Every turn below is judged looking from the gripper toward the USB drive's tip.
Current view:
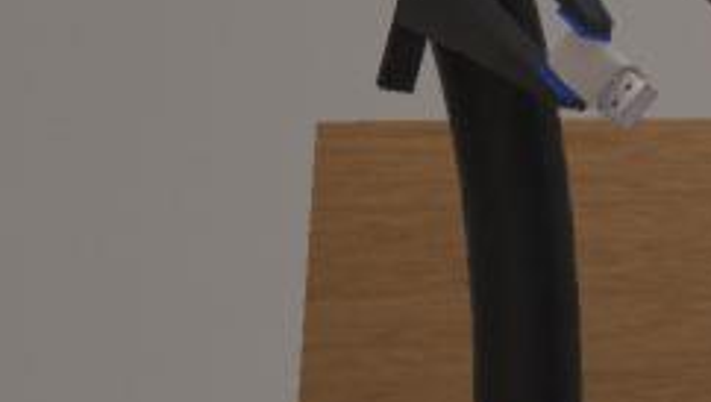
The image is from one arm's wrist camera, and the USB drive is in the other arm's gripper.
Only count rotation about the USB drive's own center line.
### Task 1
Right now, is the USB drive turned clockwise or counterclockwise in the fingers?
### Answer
counterclockwise
